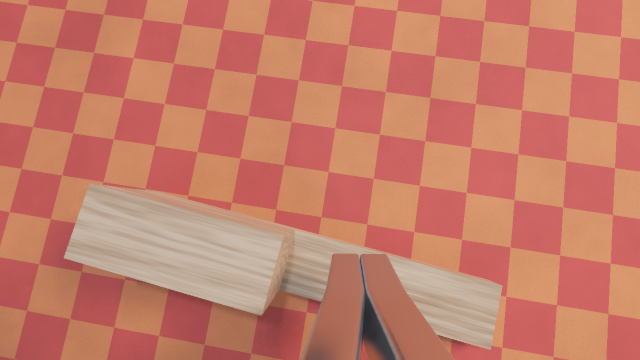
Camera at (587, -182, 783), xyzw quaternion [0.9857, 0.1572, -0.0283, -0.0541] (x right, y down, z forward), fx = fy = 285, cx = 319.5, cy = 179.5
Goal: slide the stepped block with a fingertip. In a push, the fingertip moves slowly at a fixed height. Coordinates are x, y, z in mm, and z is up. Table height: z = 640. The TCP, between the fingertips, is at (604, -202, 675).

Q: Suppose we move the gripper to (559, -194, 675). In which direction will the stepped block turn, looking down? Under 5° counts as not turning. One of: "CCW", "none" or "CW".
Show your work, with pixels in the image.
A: The push goes from (358, 280) to (250, 220).
In the image, it goes mostly left.
The center of mass is at (248, 252). Projected to the push's height, it's at (235, 258).
The push's line passes above the center of mass.
Pushing left, above the center of mass, turns it counterclockwise.
Answer: CCW

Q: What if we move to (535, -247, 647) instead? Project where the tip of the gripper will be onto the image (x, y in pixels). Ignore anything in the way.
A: (179, 311)

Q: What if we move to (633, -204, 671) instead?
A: (430, 307)

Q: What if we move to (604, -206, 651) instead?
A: (350, 276)

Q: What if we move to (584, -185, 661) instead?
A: (322, 217)

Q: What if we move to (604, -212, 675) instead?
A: (350, 306)

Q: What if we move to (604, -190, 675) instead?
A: (368, 248)

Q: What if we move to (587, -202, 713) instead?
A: (304, 294)
